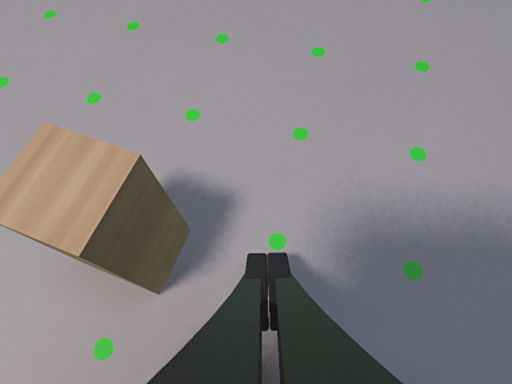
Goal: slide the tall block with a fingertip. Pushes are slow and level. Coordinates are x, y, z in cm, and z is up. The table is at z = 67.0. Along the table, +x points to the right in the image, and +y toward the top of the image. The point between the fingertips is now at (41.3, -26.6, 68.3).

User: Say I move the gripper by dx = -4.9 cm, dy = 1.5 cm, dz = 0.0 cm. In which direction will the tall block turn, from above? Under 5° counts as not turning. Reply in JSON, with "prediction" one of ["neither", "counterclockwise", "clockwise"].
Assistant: {"prediction": "counterclockwise"}
